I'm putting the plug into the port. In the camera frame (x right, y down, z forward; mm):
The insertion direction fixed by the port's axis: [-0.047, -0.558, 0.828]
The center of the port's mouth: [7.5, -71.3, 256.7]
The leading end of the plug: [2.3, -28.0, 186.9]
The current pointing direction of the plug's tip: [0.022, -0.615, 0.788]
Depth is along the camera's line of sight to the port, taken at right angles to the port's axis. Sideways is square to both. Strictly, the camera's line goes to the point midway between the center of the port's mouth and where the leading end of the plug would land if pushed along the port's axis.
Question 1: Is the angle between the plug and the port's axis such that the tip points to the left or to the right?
Right
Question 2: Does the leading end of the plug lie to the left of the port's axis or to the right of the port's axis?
Left
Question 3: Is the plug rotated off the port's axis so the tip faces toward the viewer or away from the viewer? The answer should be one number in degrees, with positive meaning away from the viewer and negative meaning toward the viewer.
-3
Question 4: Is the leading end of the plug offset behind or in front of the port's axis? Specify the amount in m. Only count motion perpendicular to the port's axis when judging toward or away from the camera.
In front, 0.0047 m
